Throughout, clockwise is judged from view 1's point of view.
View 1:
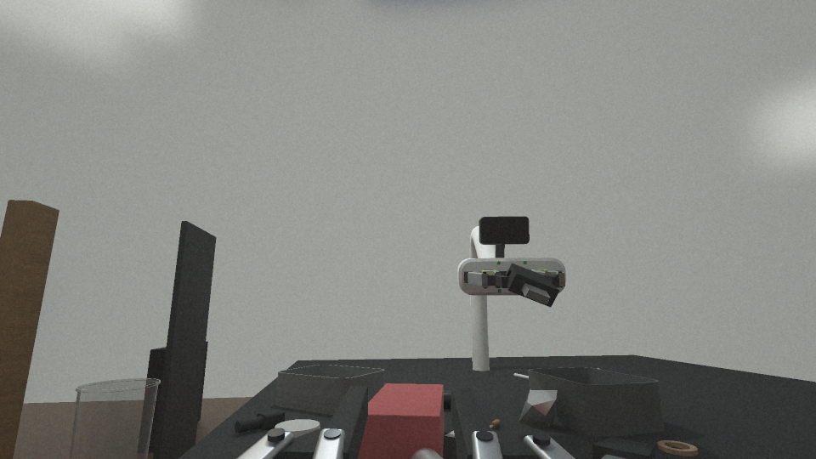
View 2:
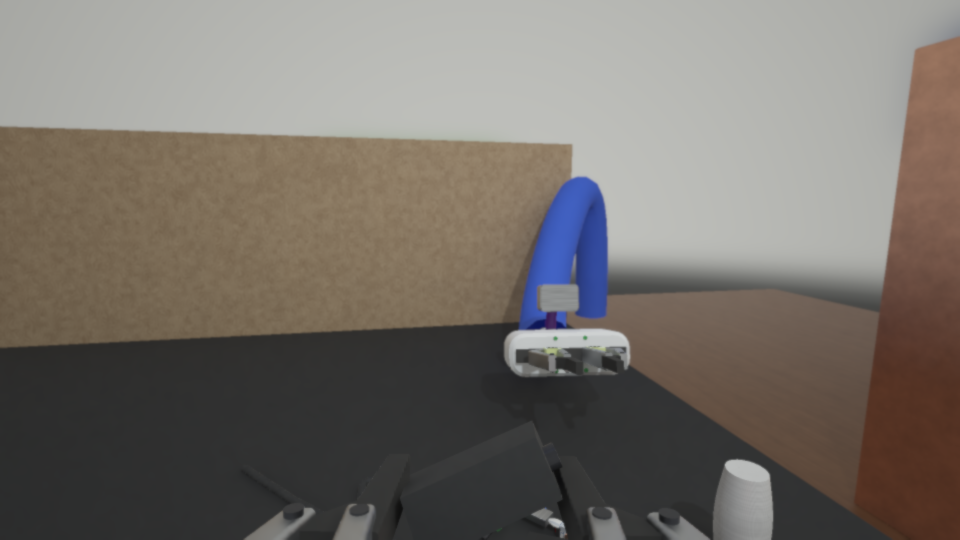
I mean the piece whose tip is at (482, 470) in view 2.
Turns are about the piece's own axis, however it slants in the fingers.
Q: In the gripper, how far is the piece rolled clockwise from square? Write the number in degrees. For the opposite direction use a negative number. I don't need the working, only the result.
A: 23
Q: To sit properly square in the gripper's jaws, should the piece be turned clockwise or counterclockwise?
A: counterclockwise
